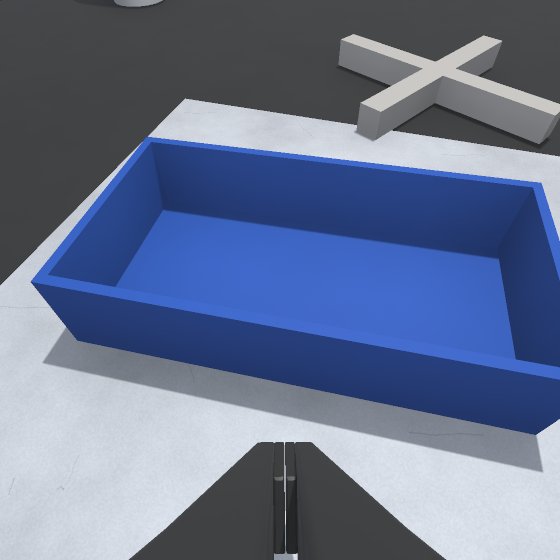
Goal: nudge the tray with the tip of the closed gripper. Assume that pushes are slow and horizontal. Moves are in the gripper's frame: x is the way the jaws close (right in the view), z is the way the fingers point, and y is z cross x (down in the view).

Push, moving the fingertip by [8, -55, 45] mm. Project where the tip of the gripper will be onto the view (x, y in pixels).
[303, 264]

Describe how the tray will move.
It slides along with almost no turn.

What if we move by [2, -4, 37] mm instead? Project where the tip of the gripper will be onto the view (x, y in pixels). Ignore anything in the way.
[289, 410]

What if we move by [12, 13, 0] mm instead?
[330, 524]
